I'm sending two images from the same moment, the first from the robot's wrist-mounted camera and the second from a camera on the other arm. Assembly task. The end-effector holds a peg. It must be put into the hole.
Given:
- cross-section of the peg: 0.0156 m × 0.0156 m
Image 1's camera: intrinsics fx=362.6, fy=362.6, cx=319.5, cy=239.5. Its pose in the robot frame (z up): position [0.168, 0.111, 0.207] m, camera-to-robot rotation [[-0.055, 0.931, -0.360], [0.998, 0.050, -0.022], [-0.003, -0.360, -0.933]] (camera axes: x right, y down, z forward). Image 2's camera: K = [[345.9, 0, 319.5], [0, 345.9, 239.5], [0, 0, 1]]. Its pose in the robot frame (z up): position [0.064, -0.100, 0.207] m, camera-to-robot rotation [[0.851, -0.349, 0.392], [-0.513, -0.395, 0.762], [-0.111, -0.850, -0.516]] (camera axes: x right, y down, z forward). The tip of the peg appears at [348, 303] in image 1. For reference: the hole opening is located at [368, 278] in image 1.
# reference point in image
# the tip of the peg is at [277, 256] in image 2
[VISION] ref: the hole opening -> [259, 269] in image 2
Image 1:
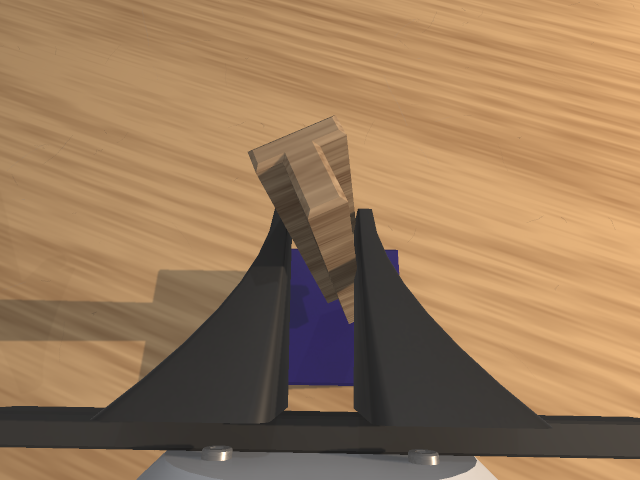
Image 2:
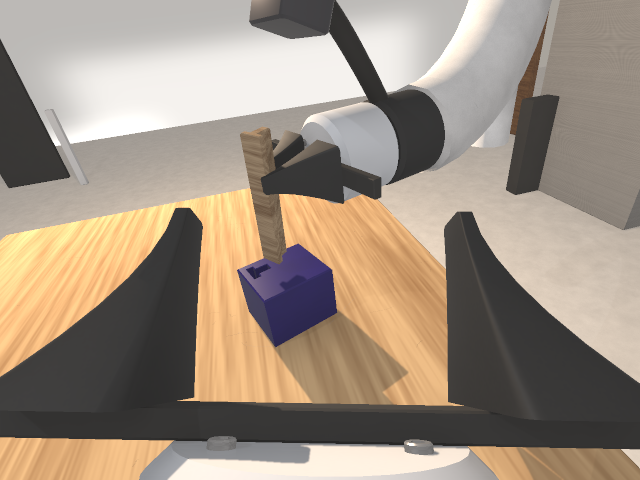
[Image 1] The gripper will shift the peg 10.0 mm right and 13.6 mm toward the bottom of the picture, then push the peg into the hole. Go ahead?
Not yet. That move goes the wrong way. Swing the peg's back end 8° right, pivoting on its tip. Turn it 23° clockwise, as seen from its back end. Move the peg 10.0 mm right and 13.6 mm toward the top of the picture. Then slide it straight in.
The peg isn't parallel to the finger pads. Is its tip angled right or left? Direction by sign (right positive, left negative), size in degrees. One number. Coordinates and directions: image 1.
8
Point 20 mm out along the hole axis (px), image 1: [374, 265]
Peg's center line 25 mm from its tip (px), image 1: [344, 288]
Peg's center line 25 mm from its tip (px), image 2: [273, 230]
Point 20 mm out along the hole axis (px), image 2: [254, 249]
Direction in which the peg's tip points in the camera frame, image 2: [0.05, 0.79, 0.61]
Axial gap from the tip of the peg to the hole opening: 11.9 mm
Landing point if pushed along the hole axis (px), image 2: [280, 268]
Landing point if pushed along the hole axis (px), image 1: [346, 308]
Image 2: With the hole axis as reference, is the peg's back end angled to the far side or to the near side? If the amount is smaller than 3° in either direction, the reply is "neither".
Near side
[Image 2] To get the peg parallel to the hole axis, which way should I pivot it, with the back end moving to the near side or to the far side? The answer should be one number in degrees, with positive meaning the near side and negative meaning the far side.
-7
